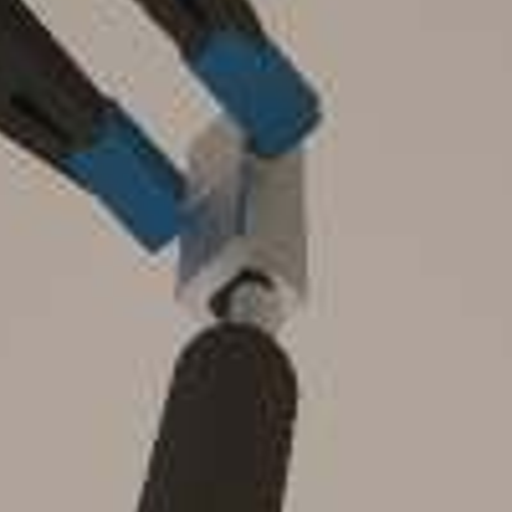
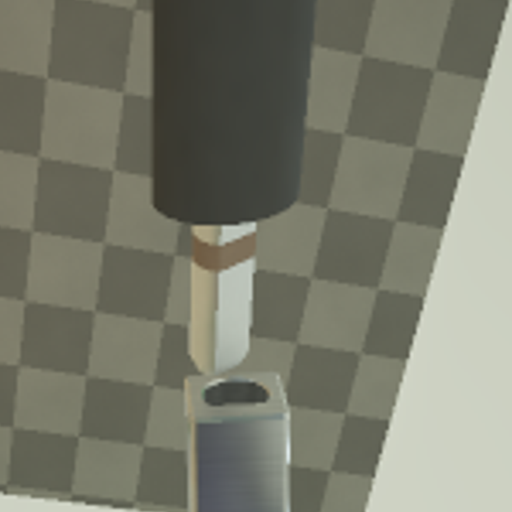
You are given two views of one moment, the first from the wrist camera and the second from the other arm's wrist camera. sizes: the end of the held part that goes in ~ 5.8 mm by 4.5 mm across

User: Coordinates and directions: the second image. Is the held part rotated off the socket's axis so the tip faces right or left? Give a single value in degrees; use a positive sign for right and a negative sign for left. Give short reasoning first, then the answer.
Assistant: Tip at (218, 365)
30 mm back along its center line: (234, 38)
If it were straight, that would be at (214, 31)
The difference has a component of 20.1 px right
At about 12.32 px/mm, that's 20.1 / 12.32 = 1.6 mm
Its tail end leans asin(1.6 / 30) = 3° that way, so its tip points left
Final answer: -3
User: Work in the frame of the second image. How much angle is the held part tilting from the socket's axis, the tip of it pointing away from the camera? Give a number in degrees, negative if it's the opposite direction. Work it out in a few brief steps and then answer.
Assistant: If it were straight, the held part would be seen about 64° from end-on
It's seen about 60° from end-on
Its tail end leans 64 - 60 = 4° towards the camera, so its tip points away from the camera
Final answer: 4
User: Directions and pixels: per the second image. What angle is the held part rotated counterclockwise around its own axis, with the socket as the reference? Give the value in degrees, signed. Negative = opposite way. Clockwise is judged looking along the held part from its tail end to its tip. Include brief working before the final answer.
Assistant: Across its tip, its midline runs from (206, 358) to (231, 371)
Matched to the socket, that would run from (217, 356) to (220, 374)
So it's rolled about 42° counterclockwise
Final answer: 42
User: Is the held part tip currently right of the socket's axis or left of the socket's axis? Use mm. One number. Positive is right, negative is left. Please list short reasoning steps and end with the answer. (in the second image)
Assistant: Tip at (218, 365), socket at (235, 393)
Gap along the axis ≈ 3.2 mm
Pushed straight in, it lands at (219, 394)
Its miss has a component of 16.7 px left
Scale that way ≈ 10.08 px/mm
Offset = 16.7 / 10.08 = 1.7 mm
Final answer: -1.7
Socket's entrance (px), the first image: (241, 298)
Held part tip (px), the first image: (252, 303)
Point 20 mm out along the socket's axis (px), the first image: (238, 407)
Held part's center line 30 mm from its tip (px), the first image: (218, 475)
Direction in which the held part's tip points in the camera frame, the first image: [0.09, -0.59, 0.80]
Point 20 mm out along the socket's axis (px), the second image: (235, 192)
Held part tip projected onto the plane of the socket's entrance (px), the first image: (253, 287)
